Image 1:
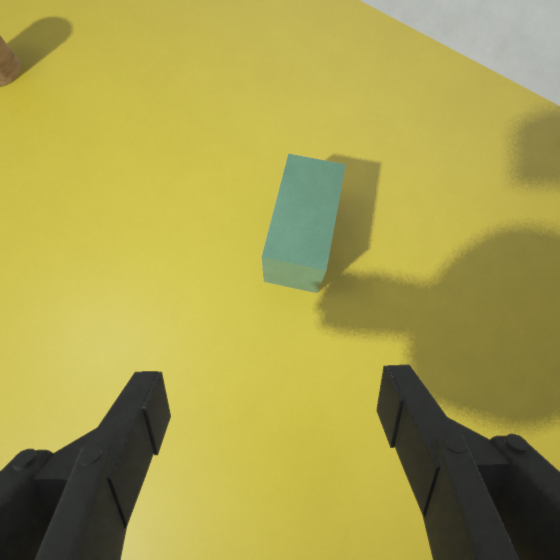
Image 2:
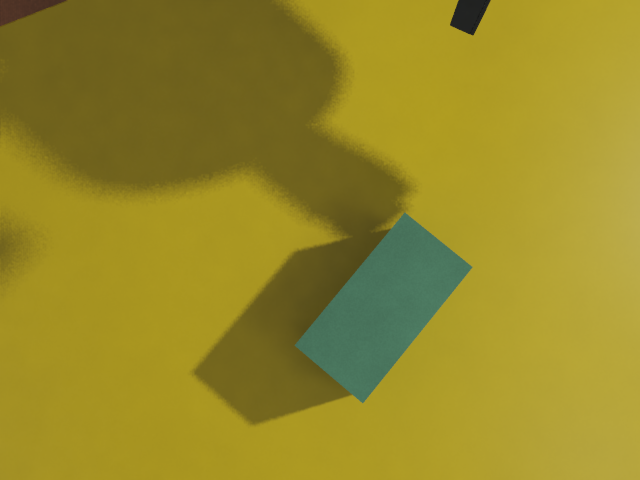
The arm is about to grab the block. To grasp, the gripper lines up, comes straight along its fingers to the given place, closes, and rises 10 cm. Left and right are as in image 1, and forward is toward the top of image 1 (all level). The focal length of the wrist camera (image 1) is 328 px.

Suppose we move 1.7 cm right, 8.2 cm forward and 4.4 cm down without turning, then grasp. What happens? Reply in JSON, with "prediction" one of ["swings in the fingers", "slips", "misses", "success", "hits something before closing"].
{"prediction": "success"}

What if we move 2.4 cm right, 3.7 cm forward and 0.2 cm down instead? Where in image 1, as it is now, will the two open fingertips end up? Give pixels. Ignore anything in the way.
(242, 290) and (429, 286)

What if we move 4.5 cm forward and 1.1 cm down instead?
(188, 280) and (360, 277)
